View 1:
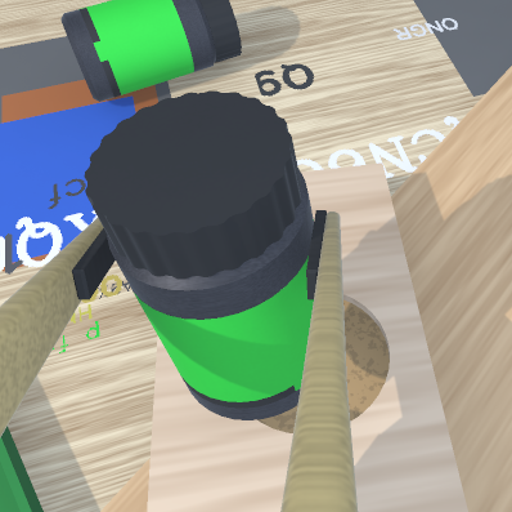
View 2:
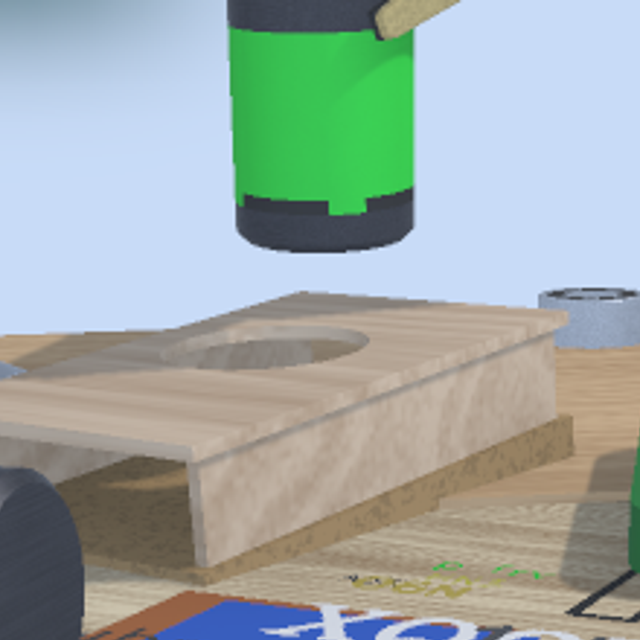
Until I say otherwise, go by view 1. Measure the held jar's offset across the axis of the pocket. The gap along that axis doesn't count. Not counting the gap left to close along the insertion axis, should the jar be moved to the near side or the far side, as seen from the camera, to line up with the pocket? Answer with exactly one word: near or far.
far

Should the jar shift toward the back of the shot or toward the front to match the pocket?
Toward the back

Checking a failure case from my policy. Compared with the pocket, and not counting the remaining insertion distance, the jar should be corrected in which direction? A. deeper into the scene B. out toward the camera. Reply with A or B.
A

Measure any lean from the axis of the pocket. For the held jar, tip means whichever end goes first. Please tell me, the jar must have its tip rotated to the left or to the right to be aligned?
To the left.

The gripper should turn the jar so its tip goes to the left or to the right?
So the tip goes to the left.

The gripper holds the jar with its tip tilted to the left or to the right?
The tip is tilted to the right.

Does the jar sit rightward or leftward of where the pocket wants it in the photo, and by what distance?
Leftward, 13 mm
